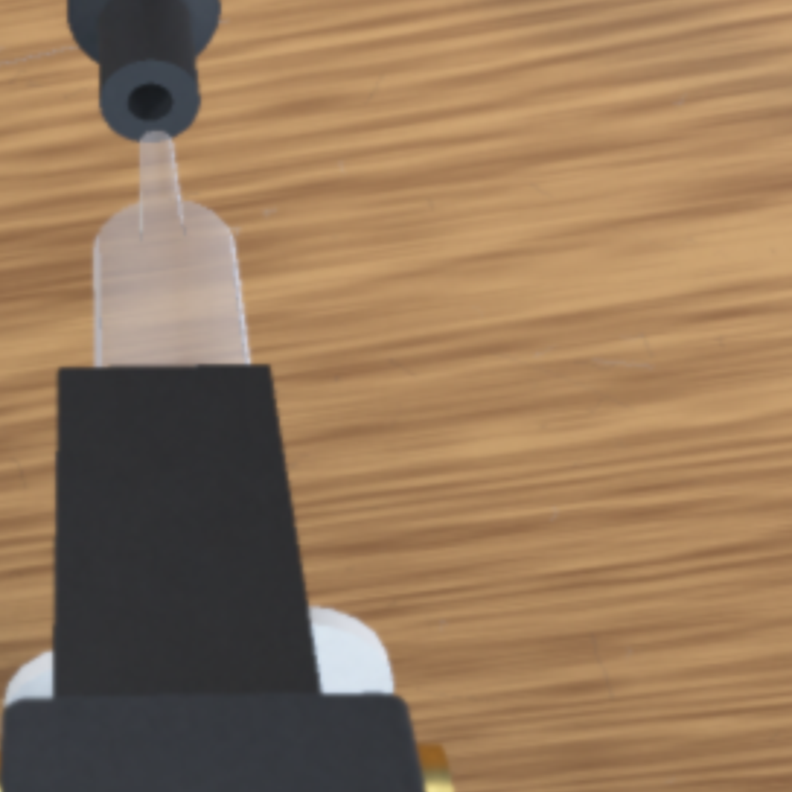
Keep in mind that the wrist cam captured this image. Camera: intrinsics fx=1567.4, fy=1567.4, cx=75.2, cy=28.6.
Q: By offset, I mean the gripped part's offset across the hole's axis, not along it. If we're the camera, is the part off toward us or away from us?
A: toward us
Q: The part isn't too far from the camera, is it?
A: No, it isn't.
